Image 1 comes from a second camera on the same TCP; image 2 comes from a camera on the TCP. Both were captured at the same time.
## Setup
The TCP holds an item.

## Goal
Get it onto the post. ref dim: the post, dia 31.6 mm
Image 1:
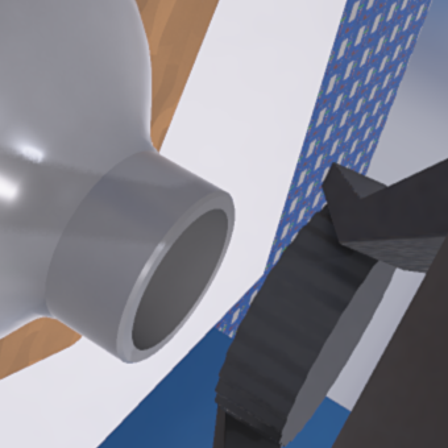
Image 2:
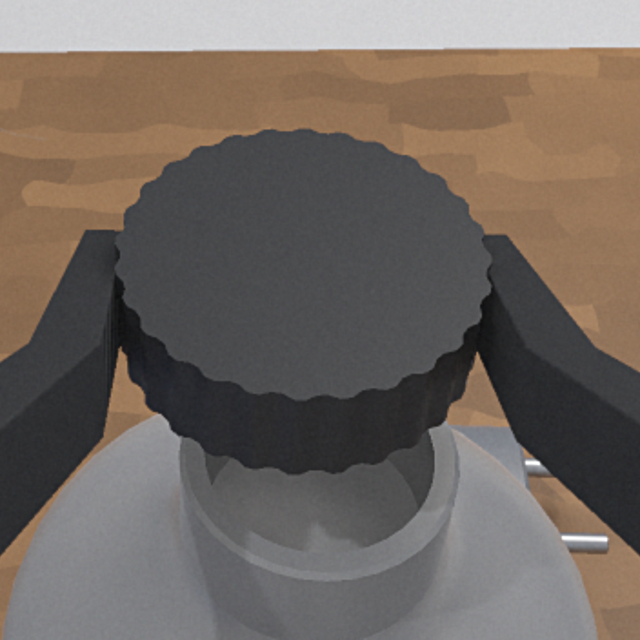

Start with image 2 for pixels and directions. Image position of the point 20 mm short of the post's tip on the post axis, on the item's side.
[331, 333]

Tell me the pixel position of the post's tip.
[319, 450]

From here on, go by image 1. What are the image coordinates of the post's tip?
[182, 280]

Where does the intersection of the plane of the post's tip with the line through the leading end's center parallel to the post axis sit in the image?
[203, 258]

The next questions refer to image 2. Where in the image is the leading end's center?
[297, 325]

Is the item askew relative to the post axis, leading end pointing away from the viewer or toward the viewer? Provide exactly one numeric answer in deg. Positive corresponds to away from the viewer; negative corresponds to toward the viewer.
0

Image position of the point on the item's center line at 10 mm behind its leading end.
[302, 260]

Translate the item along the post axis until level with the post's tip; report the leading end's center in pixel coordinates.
[290, 412]

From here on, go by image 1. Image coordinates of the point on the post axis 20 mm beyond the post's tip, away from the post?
[288, 344]

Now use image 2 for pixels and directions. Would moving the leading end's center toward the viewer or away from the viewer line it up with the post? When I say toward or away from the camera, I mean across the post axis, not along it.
Toward

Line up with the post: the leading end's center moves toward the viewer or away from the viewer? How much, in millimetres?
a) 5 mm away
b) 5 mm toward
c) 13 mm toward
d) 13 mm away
b

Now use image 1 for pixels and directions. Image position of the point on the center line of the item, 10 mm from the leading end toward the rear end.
[335, 336]

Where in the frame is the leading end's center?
[282, 304]
